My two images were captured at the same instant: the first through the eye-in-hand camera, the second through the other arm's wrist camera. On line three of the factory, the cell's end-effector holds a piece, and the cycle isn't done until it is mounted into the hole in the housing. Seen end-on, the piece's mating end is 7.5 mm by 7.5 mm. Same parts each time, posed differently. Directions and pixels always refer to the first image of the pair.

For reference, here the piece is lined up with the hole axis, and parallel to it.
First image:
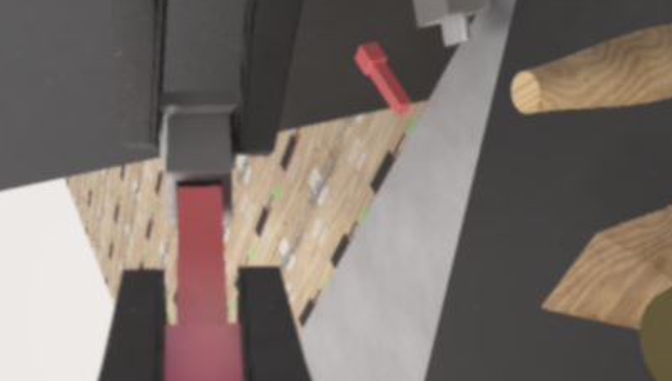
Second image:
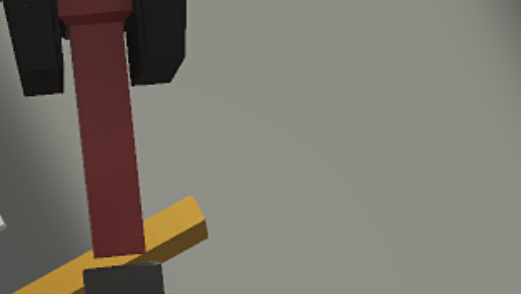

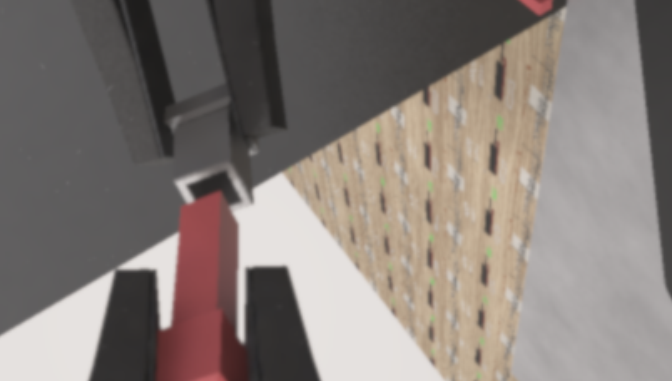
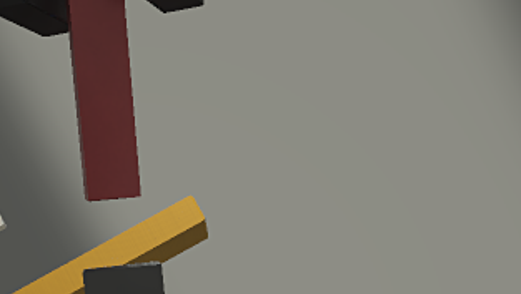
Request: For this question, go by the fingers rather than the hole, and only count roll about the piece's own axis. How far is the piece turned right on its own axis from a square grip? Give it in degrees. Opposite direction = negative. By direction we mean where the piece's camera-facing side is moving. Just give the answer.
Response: -24.9

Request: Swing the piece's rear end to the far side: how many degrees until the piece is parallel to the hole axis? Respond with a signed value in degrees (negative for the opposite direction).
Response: 5.1

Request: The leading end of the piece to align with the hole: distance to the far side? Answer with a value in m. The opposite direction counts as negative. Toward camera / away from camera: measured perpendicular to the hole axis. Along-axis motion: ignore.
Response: 0.0030

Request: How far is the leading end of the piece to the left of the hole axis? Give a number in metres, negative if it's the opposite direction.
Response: 0.0009
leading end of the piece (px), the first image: [210, 214]
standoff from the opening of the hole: 0.0097 m

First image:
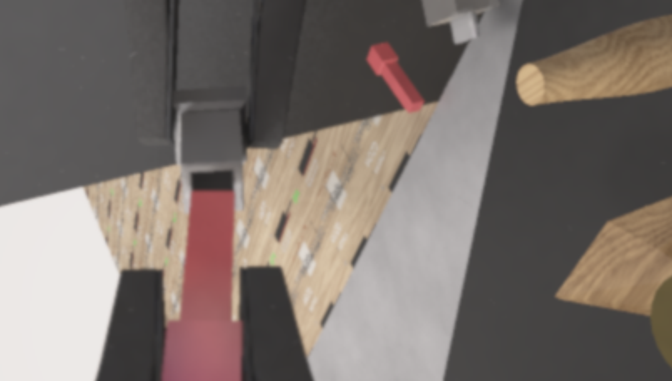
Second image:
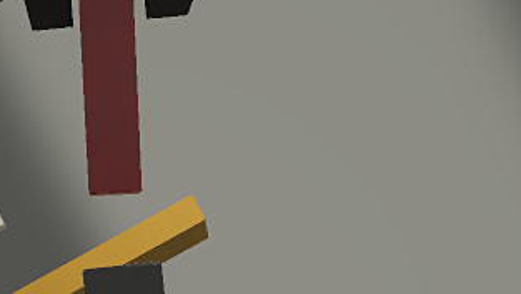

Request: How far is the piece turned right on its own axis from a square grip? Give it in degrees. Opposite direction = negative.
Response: 0.1

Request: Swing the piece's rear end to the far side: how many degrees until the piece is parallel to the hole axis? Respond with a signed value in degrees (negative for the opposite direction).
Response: 1.9

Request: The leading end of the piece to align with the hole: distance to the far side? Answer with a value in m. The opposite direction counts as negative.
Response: 0.0035

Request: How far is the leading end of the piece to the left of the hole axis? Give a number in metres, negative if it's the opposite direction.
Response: 0.0001
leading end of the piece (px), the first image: [213, 208]
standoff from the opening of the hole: 0.0103 m

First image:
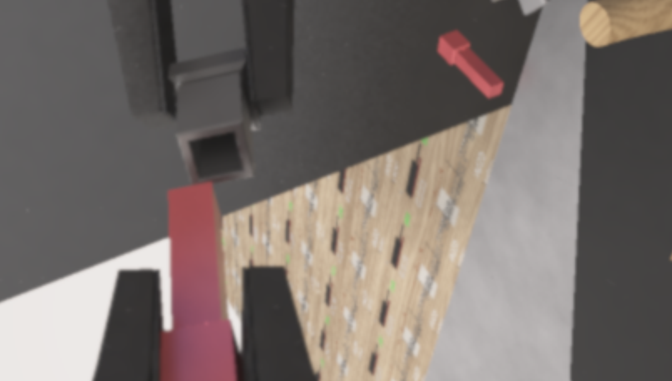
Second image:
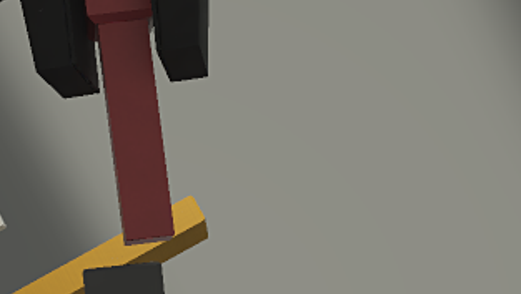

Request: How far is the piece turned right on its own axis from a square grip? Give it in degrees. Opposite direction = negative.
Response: -11.6

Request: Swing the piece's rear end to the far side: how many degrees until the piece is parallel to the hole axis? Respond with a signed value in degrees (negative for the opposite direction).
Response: -4.4

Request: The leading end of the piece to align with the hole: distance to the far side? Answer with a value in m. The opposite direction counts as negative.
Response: -0.0070

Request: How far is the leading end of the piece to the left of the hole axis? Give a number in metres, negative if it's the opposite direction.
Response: 0.0038
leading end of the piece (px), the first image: [194, 202]
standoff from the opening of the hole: 0.0033 m

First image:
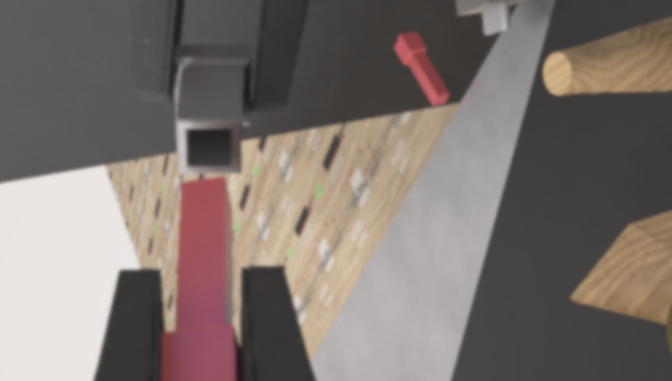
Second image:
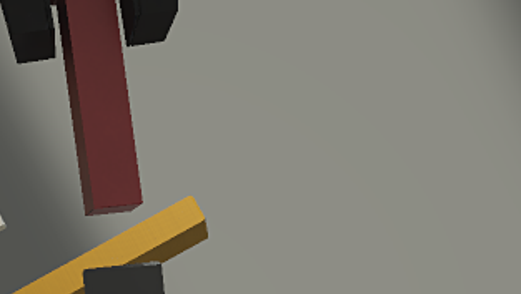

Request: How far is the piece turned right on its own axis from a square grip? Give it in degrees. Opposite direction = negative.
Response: -9.7

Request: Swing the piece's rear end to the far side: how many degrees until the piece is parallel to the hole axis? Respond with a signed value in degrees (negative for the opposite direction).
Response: -4.3

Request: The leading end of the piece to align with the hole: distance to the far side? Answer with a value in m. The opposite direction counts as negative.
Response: -0.0036
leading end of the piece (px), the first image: [207, 195]
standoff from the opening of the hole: 0.0084 m
